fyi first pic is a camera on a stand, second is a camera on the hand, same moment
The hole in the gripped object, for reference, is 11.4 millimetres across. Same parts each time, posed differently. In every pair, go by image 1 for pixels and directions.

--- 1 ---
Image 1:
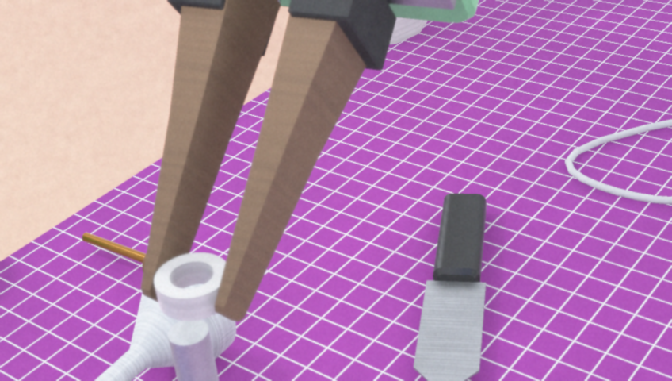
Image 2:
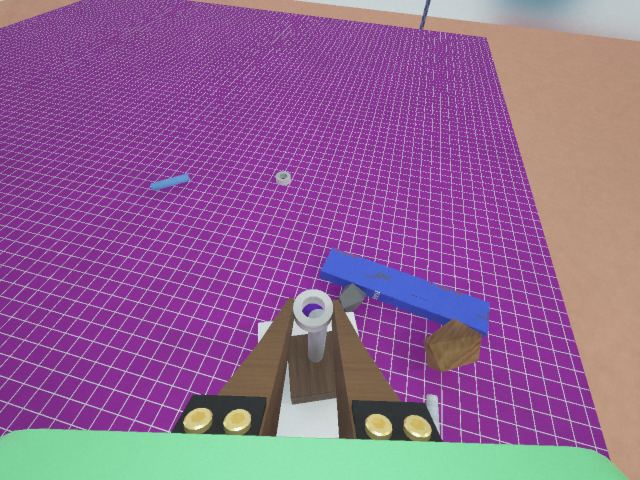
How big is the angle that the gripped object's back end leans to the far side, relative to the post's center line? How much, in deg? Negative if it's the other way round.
0
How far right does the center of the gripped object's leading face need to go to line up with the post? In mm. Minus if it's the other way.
-4
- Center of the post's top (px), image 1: [188, 331]

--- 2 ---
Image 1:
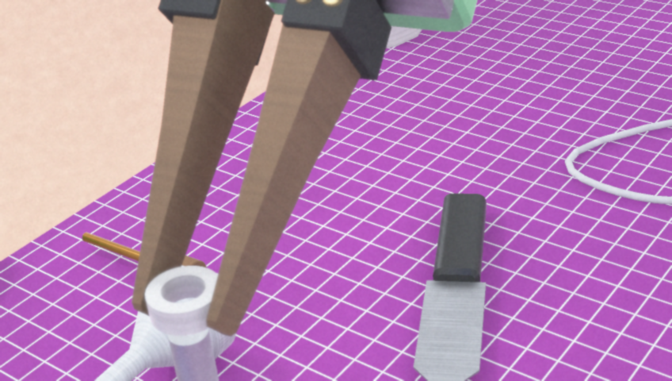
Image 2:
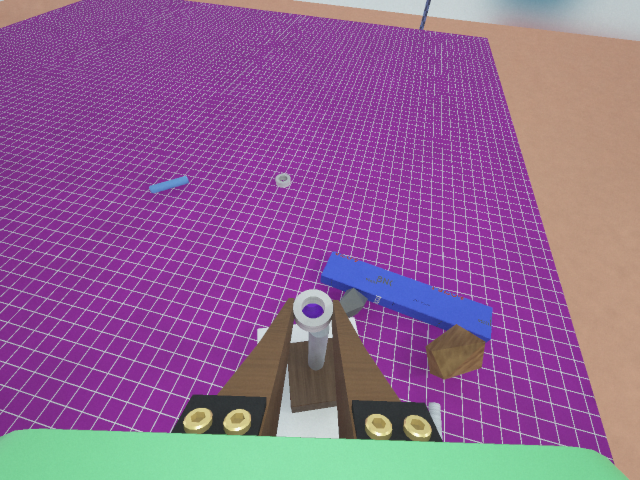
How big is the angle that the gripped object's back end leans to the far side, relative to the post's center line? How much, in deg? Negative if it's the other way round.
0
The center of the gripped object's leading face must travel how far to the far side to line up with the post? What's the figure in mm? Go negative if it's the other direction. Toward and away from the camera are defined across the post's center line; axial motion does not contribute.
4
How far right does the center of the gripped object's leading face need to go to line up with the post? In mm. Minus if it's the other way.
-1
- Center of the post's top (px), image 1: [188, 331]
